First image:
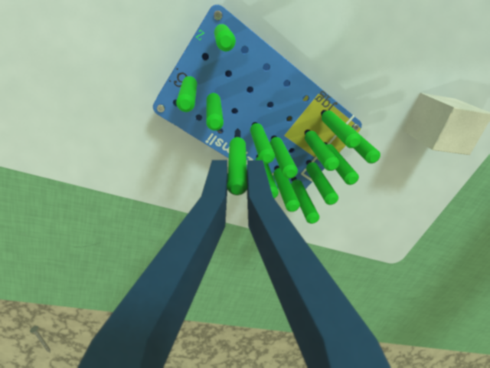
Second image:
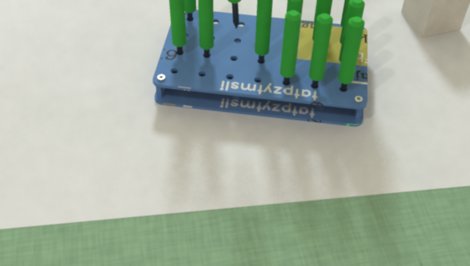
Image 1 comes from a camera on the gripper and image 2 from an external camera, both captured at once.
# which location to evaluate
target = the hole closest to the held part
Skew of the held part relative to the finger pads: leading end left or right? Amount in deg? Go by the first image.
0°

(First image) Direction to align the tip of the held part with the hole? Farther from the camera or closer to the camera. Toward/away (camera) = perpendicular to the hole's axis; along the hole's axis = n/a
closer

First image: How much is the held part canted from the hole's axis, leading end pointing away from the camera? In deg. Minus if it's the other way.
-1

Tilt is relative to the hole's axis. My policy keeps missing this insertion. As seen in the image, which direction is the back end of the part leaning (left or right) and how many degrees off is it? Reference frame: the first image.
Left, 5 degrees

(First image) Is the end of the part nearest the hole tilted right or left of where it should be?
right
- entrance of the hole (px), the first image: [234, 111]
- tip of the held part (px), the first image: [237, 128]
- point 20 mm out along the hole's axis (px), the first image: [237, 121]
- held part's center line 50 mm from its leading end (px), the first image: [237, 168]
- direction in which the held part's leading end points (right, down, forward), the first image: [-0.02, -0.53, 0.85]
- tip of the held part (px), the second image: [236, 28]
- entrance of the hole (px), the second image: [233, 58]
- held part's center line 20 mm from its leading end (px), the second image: [234, 3]
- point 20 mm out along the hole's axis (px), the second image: [234, 33]
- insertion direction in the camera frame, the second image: [-0.02, 0.67, 0.74]
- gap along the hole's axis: 26 mm
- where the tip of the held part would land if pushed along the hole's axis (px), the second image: [235, 60]
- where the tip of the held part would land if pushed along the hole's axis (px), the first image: [234, 115]
